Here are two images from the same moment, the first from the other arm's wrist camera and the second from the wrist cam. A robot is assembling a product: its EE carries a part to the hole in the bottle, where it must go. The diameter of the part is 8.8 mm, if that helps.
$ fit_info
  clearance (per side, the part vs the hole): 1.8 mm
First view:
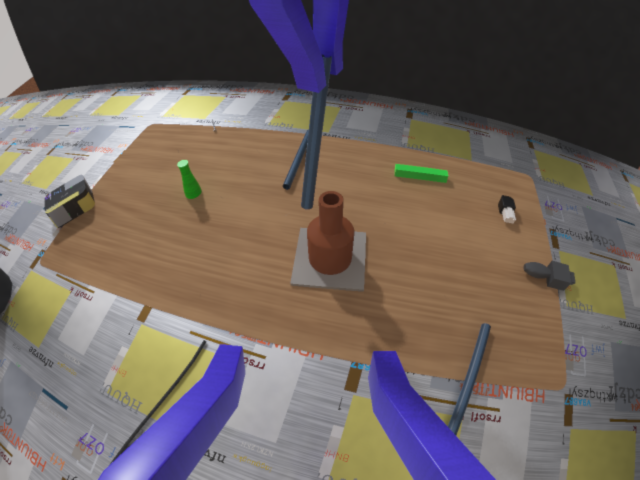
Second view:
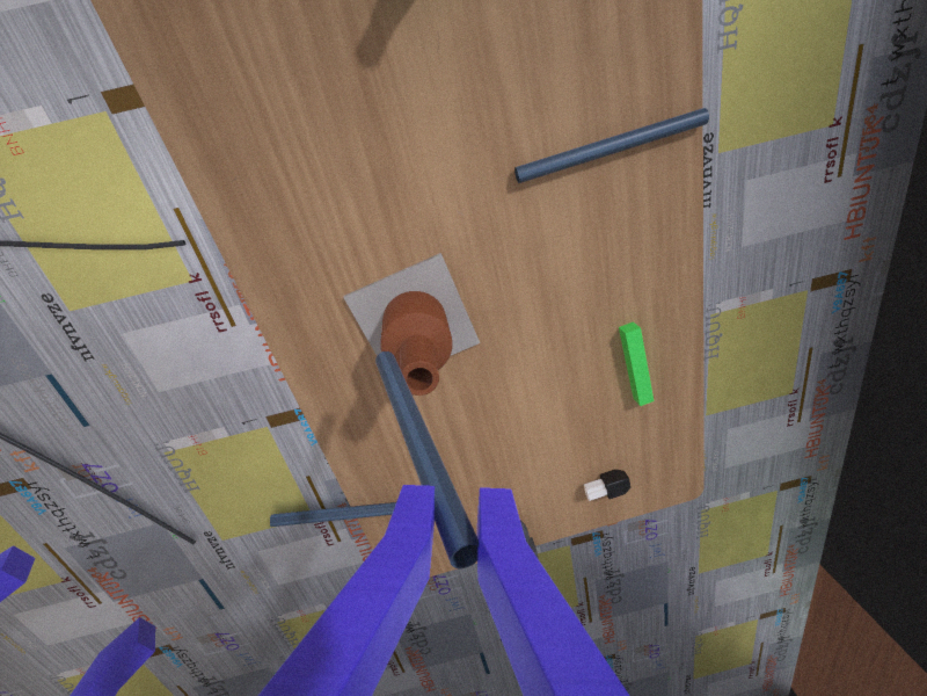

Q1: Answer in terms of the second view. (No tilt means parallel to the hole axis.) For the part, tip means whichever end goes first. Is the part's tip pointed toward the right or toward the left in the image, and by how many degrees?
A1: Toward the left, 12°

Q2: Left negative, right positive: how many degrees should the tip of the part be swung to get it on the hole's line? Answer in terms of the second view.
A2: 12°

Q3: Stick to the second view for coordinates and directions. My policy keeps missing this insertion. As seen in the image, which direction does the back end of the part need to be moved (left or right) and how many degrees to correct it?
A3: Left, 12 degrees

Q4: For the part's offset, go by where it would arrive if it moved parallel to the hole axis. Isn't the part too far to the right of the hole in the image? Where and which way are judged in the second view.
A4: No

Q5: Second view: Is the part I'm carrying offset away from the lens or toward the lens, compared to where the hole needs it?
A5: It's offset toward the lens.

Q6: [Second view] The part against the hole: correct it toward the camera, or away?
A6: away
